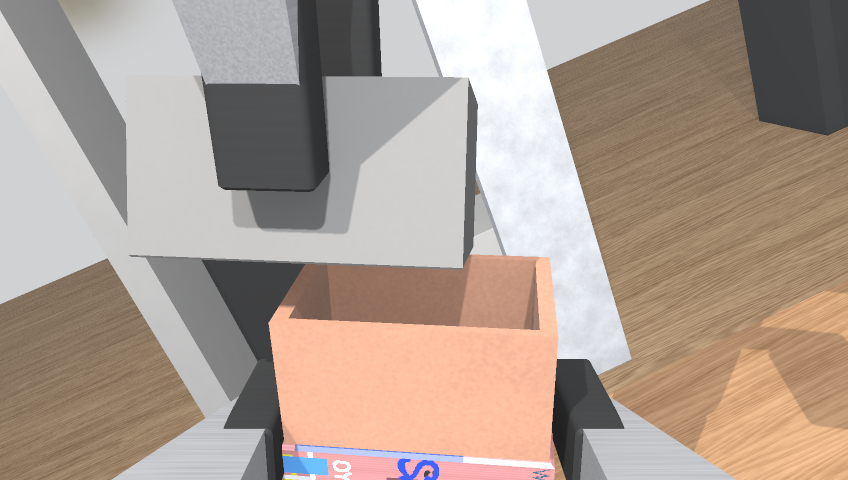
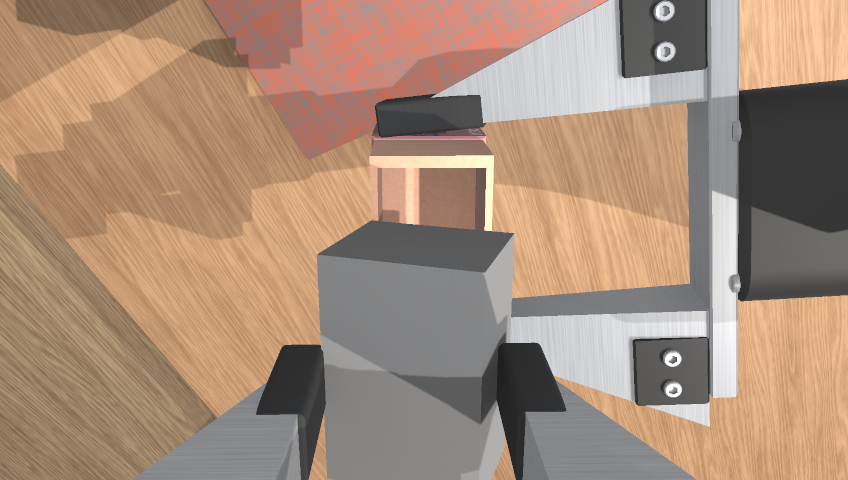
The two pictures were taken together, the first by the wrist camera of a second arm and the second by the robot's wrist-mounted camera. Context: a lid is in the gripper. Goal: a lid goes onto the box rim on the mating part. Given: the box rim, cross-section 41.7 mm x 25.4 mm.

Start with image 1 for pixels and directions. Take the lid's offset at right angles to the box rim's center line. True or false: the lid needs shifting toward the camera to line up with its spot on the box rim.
True

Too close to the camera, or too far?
Too far.

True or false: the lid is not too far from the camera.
False

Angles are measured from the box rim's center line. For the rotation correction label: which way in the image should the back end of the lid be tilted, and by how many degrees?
Left, 4°

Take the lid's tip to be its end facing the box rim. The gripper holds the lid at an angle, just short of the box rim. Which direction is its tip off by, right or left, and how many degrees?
Left, 4 degrees

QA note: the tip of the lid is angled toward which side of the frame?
Left

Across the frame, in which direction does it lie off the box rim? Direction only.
left

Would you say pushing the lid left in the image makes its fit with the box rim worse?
Yes

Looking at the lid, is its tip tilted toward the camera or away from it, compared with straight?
toward

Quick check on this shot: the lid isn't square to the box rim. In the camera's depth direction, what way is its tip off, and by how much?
Toward the camera, 19°
